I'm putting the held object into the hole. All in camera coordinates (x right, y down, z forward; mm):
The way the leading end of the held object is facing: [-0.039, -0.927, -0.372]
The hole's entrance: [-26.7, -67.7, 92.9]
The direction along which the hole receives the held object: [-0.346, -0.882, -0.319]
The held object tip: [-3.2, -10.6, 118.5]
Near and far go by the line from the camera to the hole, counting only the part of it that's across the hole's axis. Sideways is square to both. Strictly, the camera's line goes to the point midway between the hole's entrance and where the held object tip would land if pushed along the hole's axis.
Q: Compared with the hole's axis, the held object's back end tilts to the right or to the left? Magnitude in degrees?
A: 18° left

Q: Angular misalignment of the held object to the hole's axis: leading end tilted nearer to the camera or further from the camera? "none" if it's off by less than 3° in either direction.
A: nearer

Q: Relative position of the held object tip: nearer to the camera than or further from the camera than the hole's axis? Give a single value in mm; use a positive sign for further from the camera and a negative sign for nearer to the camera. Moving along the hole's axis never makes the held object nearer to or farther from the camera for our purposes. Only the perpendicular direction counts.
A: 4.6

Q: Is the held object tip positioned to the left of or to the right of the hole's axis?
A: right
